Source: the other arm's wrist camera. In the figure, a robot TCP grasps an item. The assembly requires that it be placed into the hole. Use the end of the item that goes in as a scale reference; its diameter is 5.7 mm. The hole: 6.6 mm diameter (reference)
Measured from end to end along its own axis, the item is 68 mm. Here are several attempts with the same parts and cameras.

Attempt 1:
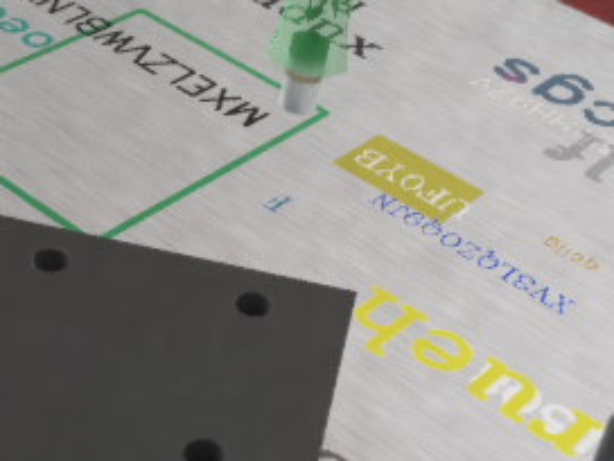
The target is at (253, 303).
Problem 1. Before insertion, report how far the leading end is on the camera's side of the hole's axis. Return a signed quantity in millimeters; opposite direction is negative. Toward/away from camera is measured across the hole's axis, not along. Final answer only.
-4.6

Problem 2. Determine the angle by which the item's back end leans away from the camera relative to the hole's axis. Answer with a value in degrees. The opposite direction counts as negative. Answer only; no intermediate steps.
7

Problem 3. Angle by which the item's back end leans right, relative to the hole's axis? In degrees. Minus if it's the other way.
4

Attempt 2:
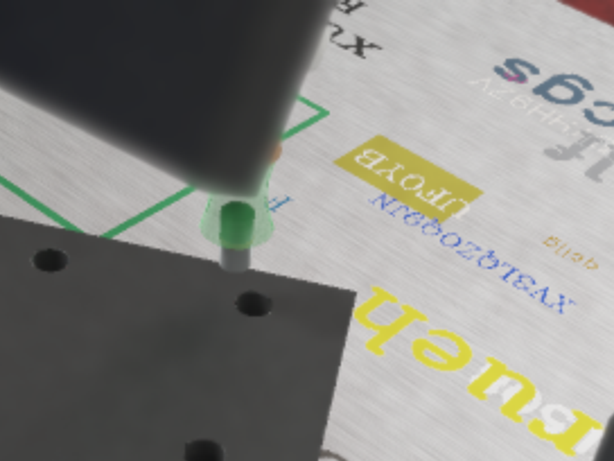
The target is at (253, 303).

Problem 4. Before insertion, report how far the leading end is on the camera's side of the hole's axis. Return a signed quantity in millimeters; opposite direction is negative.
-1.9

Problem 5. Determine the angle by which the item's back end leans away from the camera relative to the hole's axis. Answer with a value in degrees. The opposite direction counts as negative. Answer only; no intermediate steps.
1

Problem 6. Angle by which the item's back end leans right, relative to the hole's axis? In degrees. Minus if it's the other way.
-3

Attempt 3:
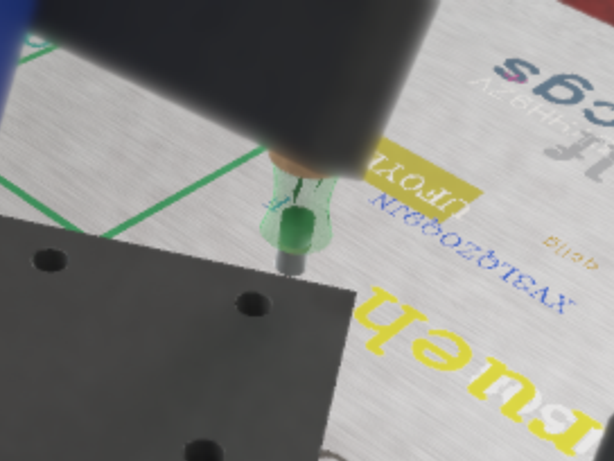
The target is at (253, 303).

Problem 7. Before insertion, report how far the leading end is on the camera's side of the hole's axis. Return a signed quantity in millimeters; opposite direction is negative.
-4.3

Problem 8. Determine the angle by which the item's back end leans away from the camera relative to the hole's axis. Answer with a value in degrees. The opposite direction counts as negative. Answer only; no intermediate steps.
0

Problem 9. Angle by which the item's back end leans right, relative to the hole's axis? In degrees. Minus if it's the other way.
0

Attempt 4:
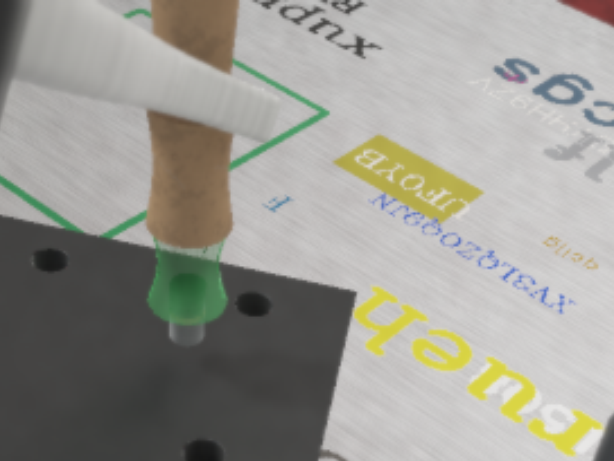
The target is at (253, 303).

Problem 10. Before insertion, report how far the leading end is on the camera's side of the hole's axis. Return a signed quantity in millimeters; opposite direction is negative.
15.5

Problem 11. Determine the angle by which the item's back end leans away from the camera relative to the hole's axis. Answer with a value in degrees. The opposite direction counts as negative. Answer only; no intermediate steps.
1

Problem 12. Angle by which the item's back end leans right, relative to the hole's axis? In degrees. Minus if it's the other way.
-2

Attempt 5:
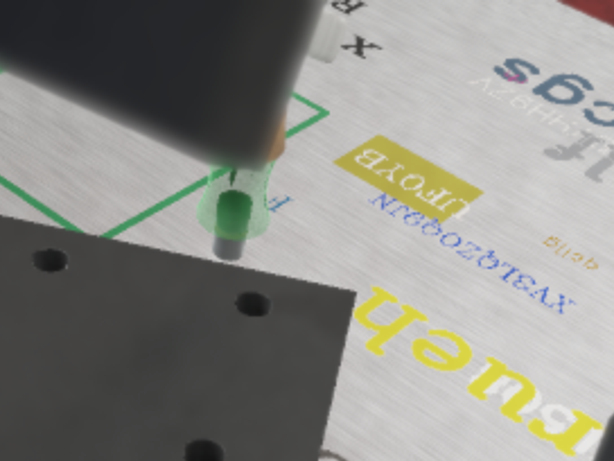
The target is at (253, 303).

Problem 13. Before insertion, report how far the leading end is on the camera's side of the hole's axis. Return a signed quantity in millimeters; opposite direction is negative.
-2.5

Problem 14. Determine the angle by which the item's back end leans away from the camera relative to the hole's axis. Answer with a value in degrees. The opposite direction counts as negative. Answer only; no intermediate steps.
-2

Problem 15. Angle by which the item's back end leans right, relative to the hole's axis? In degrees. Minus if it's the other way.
2

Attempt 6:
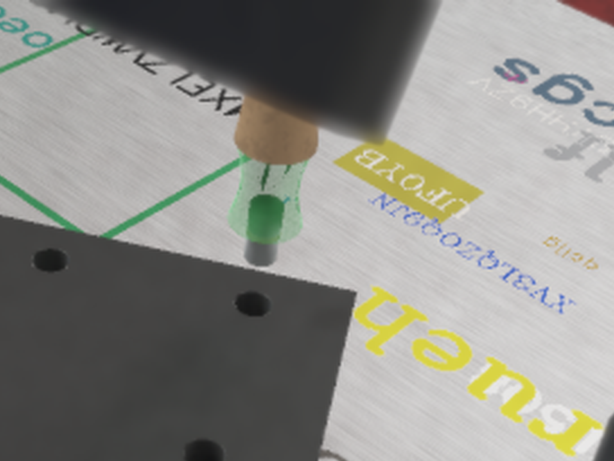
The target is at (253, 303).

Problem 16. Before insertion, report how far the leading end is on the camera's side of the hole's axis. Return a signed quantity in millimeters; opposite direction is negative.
0.0

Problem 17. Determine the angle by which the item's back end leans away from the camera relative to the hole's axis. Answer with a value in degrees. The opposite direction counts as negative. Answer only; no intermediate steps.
0

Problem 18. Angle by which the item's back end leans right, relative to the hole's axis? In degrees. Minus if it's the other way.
0

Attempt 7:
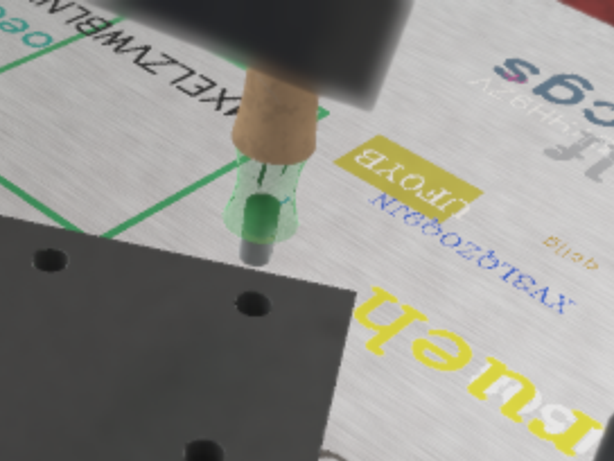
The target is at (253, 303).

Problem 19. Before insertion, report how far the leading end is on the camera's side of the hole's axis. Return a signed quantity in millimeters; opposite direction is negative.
1.8

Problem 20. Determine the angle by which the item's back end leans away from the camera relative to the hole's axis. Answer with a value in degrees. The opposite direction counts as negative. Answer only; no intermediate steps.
-1

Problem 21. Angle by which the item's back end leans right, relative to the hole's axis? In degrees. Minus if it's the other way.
1

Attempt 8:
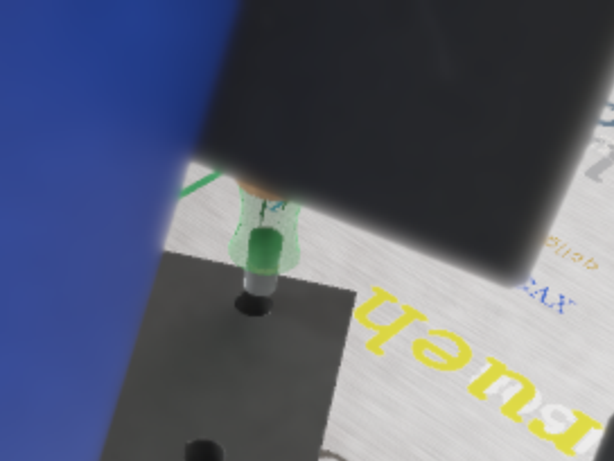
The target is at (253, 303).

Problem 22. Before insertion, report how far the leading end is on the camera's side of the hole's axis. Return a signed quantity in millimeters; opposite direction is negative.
-1.3

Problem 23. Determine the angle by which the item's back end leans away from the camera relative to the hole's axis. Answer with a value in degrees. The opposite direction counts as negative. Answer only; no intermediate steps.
0

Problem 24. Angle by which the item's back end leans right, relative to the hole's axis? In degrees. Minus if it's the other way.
0
